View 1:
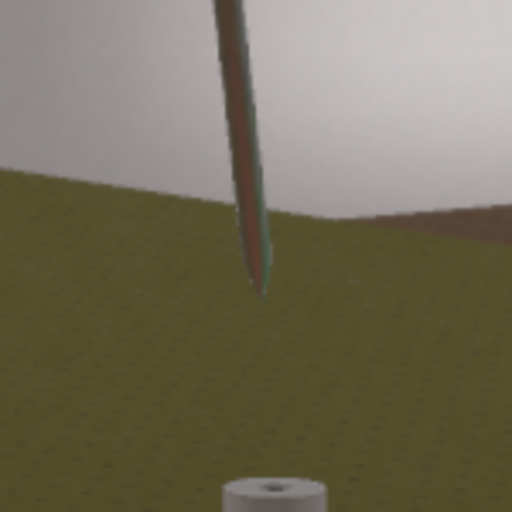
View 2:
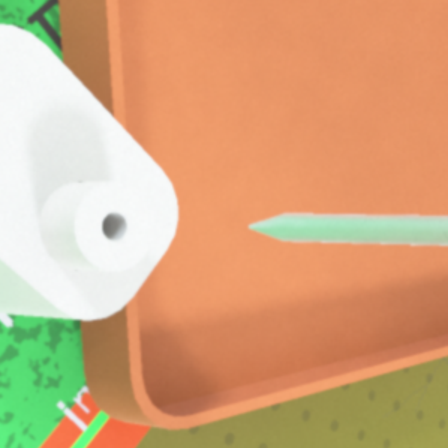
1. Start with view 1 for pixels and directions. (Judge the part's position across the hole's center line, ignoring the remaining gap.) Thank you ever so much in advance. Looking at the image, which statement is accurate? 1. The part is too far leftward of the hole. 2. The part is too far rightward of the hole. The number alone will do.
1

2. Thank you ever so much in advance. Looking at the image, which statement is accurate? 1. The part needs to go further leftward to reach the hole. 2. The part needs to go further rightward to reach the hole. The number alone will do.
2

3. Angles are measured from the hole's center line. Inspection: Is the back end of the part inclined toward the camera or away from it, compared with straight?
The back end is inclined 9.7° toward the camera.

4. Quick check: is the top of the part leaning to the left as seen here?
Yes.

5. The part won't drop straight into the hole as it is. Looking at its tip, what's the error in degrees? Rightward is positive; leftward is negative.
+6.4°

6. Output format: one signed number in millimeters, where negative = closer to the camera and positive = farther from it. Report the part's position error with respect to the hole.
-4

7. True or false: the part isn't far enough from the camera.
True

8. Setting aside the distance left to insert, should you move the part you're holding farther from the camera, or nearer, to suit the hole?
Farther
